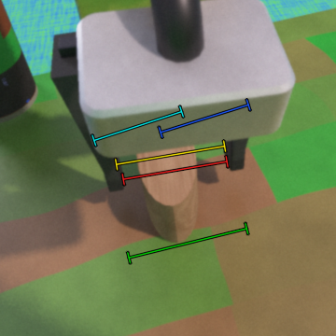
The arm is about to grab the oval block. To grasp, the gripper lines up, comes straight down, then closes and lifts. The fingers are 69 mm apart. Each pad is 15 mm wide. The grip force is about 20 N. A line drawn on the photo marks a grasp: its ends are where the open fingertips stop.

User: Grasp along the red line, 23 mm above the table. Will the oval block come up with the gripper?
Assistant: Yes
